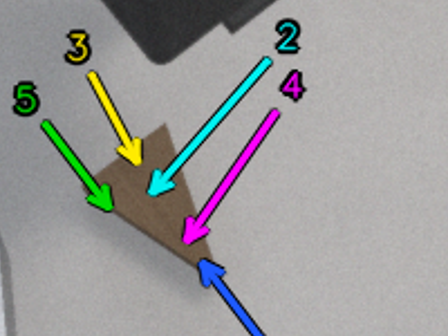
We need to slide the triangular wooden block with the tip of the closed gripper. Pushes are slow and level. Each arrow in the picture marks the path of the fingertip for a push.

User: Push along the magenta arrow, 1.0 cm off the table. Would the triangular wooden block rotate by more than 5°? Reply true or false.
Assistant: true
